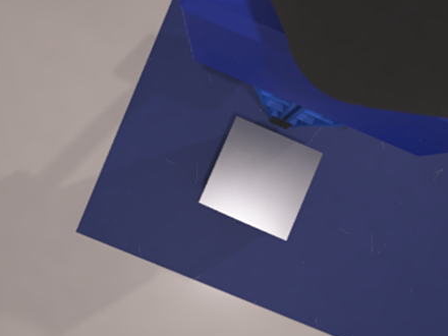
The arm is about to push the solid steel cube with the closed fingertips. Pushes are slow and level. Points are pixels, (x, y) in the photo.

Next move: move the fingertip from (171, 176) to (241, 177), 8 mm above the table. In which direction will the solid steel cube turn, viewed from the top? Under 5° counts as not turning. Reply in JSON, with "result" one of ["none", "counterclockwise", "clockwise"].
{"result": "none"}
